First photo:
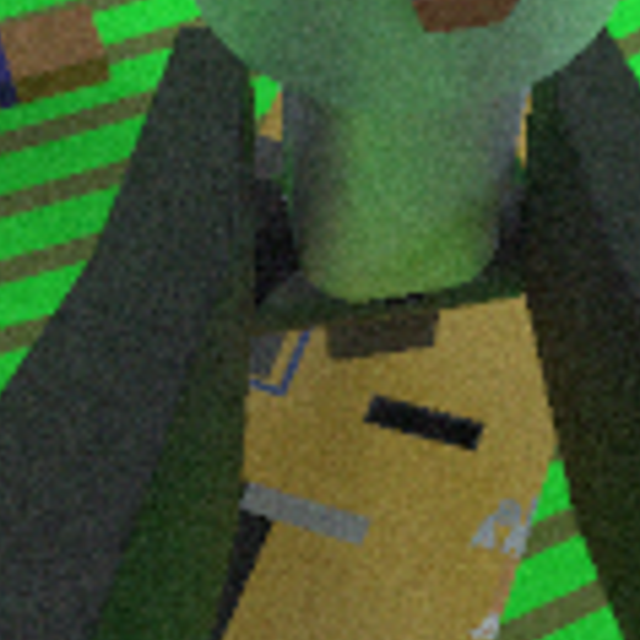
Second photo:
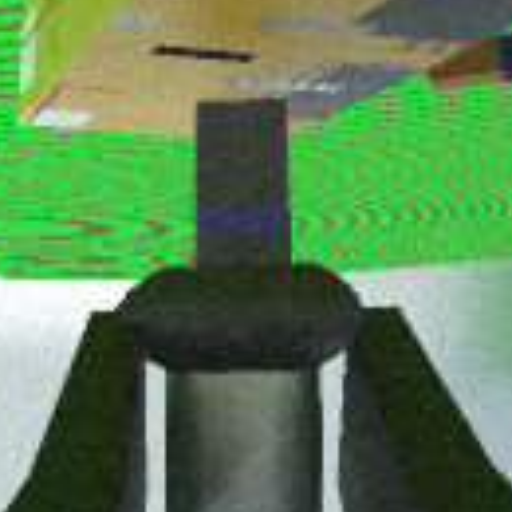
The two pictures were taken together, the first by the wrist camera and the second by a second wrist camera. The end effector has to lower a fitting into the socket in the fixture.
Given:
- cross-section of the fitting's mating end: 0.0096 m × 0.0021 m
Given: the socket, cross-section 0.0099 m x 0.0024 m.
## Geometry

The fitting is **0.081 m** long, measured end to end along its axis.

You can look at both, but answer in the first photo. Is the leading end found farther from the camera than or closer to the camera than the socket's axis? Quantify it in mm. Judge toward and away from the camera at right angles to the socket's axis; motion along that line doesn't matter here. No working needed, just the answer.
6.4 mm farther
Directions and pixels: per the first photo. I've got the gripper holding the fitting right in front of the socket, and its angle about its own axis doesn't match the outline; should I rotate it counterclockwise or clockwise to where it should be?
Rotate it 27° clockwise.
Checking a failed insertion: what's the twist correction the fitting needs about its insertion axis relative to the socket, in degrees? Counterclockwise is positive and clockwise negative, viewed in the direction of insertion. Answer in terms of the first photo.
-27°
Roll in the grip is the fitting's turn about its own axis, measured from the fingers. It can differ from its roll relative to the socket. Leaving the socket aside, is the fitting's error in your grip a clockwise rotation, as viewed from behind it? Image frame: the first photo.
No
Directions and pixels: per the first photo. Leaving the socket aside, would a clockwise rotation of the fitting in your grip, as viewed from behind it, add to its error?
No
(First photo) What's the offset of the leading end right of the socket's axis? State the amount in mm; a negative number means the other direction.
-4.9
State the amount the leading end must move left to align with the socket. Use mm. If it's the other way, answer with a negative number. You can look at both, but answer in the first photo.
-4.9
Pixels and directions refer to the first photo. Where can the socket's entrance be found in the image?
(424, 422)
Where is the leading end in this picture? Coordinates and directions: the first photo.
(379, 345)
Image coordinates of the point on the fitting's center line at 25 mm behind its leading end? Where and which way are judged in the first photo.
(388, 231)
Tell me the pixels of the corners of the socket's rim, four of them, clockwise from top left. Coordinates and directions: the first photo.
(376, 397), (480, 425), (473, 447), (367, 419)
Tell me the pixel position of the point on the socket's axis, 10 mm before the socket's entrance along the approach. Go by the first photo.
(430, 387)
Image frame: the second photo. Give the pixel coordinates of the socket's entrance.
(204, 54)
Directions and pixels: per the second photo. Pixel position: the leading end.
(241, 101)
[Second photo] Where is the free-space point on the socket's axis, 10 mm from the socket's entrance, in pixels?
(205, 151)
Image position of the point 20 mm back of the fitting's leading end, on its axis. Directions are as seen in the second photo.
(244, 288)
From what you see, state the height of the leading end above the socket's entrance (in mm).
3.3
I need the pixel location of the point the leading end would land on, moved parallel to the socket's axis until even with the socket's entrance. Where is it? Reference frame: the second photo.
(240, 71)
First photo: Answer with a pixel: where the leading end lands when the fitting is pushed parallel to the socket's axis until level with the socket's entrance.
(378, 358)
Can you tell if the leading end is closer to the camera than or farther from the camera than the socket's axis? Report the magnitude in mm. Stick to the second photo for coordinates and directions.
7.1 mm farther
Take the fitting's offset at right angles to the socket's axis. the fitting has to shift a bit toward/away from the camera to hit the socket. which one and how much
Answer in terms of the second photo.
toward, 7.1 mm
